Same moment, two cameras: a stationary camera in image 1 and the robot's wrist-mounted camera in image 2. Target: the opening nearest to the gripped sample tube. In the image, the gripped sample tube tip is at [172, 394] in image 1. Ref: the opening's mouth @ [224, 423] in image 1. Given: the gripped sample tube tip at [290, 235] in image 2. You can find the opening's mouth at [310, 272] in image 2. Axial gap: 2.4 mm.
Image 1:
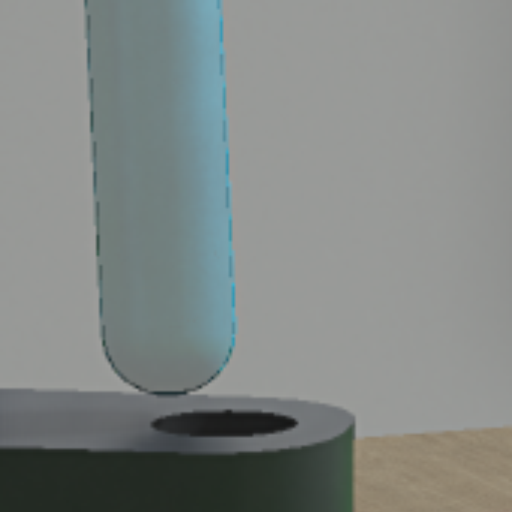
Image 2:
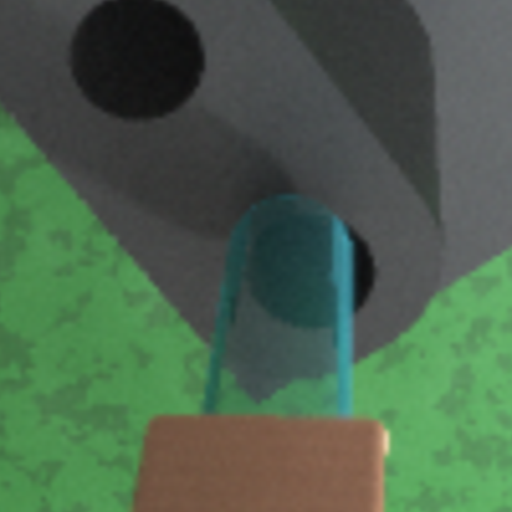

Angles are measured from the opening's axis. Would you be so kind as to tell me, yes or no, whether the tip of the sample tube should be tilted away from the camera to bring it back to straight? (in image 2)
No
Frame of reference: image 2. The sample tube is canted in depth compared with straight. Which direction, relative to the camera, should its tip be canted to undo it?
Toward the camera
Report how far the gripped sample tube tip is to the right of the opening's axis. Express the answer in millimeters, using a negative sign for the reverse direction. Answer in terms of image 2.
-2.4
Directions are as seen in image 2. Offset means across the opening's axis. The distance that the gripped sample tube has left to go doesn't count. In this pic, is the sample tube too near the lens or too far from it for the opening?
Too near
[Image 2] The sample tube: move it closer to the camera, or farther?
Farther
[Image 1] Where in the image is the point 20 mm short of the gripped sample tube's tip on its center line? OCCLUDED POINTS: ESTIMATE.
[162, 195]
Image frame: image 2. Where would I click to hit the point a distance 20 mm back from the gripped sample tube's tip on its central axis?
[285, 308]
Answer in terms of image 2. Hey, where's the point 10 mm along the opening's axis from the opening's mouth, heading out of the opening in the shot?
[306, 315]
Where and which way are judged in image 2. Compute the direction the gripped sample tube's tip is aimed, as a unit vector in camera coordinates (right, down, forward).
[-0.05, -0.48, 0.88]
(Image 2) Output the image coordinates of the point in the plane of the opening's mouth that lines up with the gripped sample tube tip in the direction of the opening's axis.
[291, 225]
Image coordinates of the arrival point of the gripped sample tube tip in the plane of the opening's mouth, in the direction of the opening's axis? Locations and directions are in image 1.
[171, 418]
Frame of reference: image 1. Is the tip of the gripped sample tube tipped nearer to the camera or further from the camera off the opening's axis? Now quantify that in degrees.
5° nearer
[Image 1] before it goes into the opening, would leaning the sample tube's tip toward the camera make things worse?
yes
